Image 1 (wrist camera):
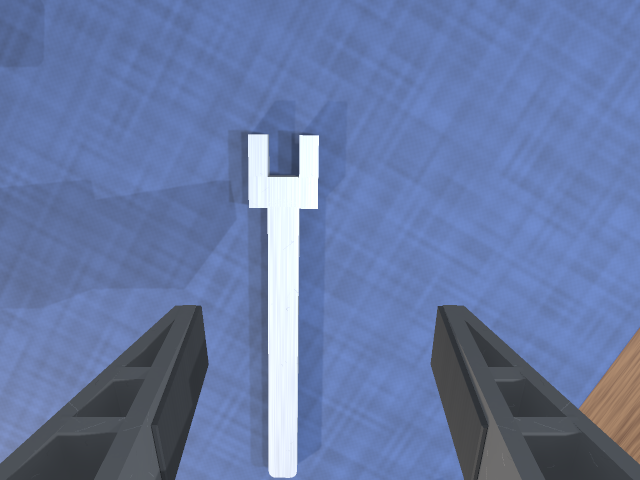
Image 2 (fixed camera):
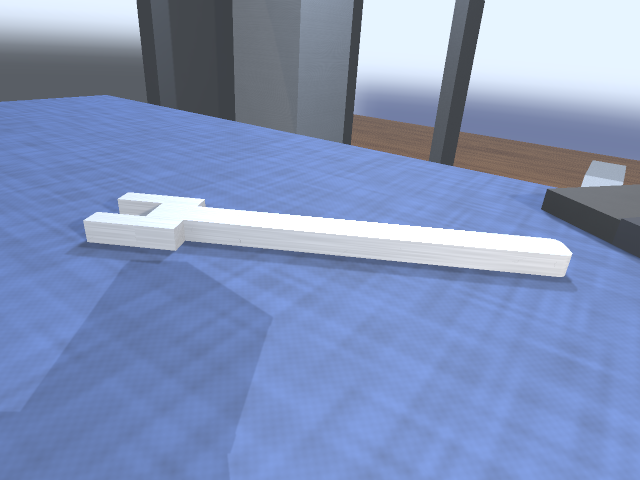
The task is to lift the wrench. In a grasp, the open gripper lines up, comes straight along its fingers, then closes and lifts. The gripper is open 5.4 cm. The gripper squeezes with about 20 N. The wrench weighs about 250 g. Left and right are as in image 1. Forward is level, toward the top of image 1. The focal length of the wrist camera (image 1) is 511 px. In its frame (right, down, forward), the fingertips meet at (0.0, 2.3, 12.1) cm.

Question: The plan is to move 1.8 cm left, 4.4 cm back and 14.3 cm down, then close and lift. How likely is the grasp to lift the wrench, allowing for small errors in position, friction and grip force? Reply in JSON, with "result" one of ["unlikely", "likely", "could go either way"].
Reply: {"result": "likely"}

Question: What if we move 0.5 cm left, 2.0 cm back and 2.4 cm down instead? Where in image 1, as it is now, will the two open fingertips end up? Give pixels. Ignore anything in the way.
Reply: (208, 367) and (394, 367)

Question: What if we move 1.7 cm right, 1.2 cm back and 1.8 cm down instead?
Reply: (282, 349) and (477, 349)
